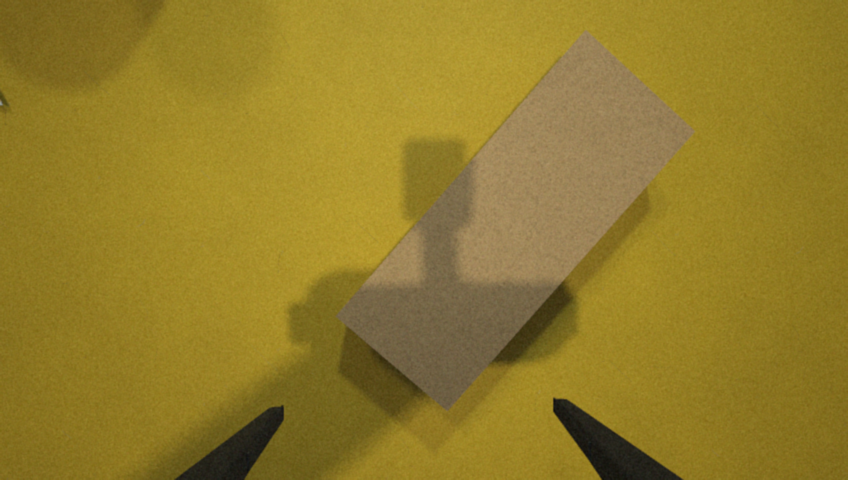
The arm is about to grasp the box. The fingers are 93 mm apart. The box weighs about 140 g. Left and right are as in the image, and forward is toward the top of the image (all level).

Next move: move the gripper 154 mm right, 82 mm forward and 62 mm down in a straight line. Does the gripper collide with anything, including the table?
Yes.
